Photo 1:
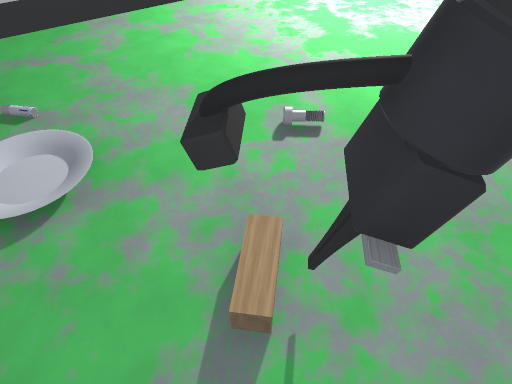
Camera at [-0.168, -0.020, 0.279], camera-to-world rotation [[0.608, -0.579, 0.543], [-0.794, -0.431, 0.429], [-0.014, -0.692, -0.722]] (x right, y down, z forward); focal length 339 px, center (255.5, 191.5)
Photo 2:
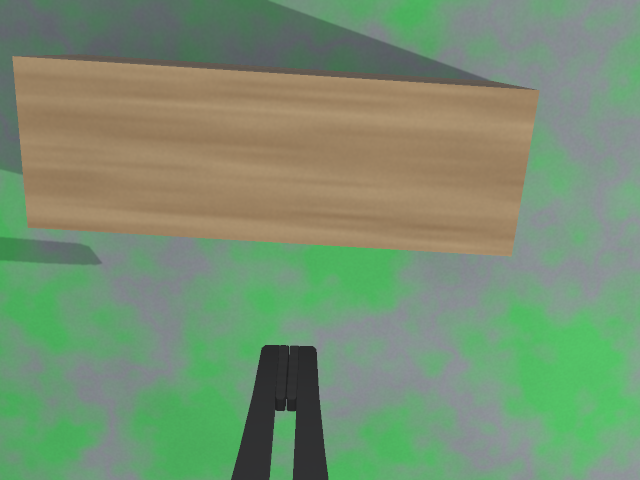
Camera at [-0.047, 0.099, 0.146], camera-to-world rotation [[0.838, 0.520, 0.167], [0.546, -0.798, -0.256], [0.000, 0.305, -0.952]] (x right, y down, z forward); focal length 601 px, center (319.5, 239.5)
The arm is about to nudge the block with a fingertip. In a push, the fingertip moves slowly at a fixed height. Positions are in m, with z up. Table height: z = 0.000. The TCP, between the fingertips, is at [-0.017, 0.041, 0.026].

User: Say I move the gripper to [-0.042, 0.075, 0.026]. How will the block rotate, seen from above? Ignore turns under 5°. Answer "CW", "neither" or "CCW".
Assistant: neither
